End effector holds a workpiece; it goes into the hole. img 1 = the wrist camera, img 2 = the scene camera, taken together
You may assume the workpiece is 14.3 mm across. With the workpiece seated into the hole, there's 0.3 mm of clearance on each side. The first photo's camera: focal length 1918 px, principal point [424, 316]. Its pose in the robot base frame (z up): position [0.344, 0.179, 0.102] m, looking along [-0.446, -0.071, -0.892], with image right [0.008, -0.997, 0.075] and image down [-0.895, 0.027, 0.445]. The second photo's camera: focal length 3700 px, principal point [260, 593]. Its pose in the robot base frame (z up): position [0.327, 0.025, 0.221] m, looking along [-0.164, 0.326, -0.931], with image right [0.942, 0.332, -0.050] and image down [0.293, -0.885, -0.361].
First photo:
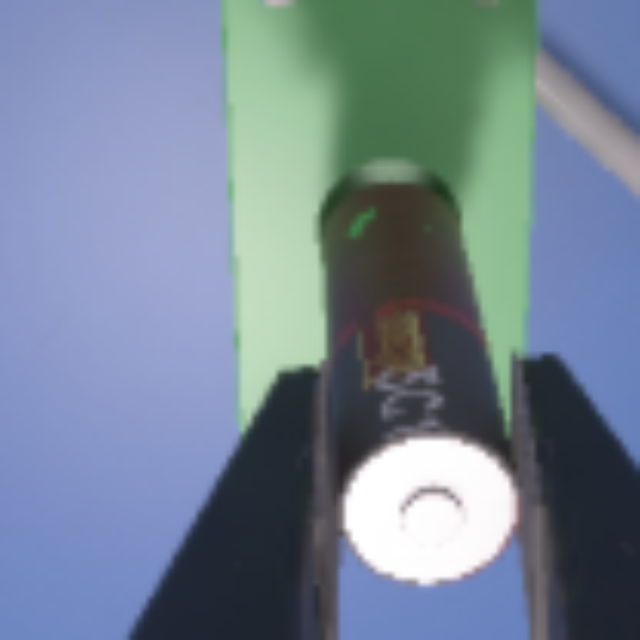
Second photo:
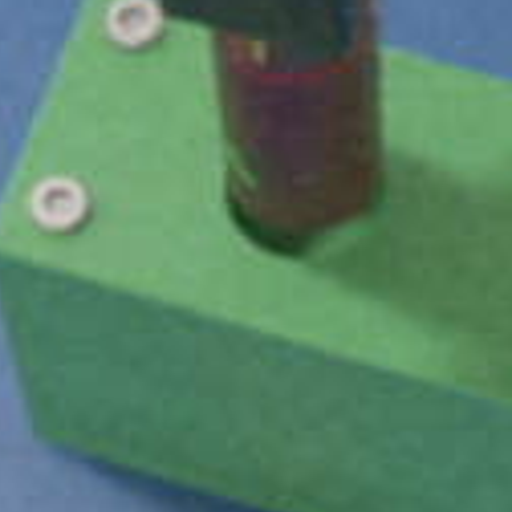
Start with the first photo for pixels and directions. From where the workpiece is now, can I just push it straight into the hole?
Yes. It's lined up and straight, so slide it straight in.
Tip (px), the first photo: [392, 245]
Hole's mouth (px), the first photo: [389, 228]
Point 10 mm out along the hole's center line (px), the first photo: [395, 269]
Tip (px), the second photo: [304, 162]
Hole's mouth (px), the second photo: [305, 186]
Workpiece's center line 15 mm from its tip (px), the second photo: [298, 80]
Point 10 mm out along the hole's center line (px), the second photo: [300, 133]
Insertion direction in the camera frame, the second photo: [0.05, 0.36, 0.93]
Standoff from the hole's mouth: 4.8 mm
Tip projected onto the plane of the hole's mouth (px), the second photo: [306, 187]
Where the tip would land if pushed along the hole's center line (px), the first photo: [389, 226]
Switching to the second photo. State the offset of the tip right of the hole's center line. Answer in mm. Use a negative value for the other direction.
0.2
